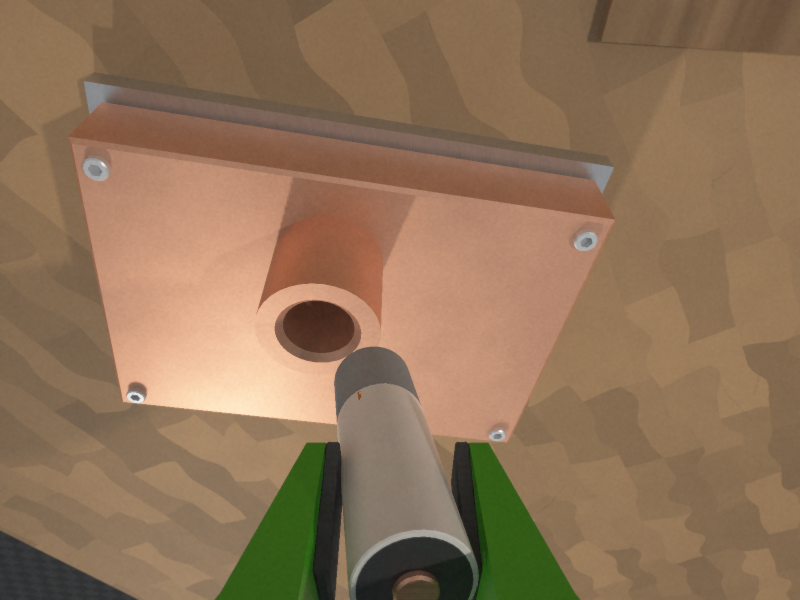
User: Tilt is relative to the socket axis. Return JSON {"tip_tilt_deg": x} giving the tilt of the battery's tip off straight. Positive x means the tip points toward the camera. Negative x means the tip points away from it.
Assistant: {"tip_tilt_deg": -22.4}
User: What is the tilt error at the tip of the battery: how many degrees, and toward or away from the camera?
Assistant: 22.4° away from the camera
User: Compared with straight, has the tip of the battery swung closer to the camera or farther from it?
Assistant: farther
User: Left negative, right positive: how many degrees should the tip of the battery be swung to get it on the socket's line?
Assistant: 4.9°
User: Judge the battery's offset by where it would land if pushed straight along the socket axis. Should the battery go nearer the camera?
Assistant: No
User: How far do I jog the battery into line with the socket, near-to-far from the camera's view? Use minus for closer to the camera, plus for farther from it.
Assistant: +2 mm
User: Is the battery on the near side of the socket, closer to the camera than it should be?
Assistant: Yes
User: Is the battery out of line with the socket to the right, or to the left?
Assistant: right
